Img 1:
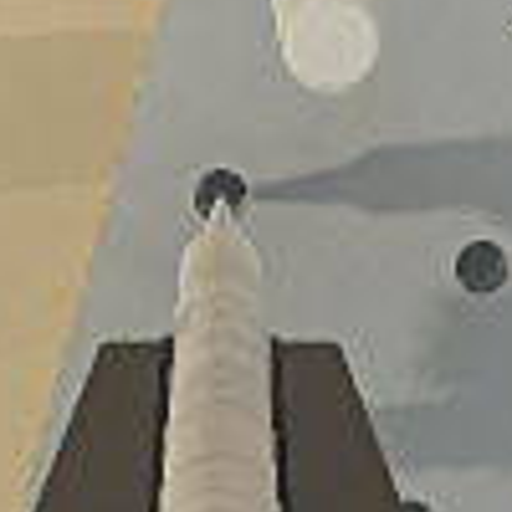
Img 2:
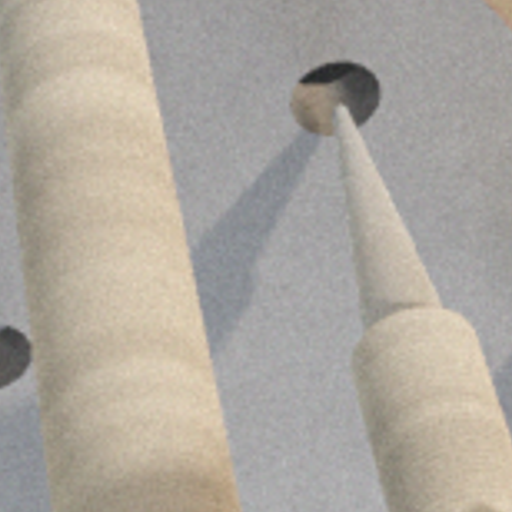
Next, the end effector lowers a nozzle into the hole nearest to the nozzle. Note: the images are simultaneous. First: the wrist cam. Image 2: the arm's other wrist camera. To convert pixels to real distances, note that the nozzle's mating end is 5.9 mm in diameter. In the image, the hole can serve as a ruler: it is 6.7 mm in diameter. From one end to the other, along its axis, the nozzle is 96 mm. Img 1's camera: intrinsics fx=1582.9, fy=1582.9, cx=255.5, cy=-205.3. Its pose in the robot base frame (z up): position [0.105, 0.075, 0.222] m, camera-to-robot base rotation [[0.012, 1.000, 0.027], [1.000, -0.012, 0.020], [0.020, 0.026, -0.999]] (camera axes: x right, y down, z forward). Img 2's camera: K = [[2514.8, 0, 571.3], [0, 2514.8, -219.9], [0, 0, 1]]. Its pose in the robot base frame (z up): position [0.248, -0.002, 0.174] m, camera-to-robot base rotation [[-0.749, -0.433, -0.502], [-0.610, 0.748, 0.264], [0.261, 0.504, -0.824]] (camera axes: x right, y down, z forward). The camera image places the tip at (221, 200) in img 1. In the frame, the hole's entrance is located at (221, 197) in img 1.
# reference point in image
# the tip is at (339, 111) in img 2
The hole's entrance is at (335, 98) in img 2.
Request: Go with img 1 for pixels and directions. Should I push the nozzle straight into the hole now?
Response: Yes. It's lined up and straight, so slide it straight in.
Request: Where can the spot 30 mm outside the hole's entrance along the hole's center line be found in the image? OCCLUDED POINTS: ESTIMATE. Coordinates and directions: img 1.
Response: (220, 278)
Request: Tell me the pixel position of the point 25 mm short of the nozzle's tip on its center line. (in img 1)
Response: (220, 267)
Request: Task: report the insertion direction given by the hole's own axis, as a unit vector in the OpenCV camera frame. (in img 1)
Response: [-0.02, -0.03, 1.00]
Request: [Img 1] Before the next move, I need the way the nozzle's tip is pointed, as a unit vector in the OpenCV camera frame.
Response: [-0.02, -0.02, 1.00]
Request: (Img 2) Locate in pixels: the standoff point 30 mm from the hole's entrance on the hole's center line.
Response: (423, 388)
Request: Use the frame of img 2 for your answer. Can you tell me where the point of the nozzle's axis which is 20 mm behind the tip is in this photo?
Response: (396, 298)
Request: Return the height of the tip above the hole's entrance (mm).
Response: 1.6 mm
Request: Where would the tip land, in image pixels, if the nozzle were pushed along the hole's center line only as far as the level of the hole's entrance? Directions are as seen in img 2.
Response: (335, 98)
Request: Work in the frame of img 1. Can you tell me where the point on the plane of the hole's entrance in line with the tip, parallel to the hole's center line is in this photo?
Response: (221, 197)
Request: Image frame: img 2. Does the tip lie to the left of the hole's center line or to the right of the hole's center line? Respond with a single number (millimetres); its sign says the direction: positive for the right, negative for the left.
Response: 0.0
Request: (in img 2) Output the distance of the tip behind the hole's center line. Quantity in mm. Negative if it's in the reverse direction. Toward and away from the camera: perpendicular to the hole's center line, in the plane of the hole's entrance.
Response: 0.0
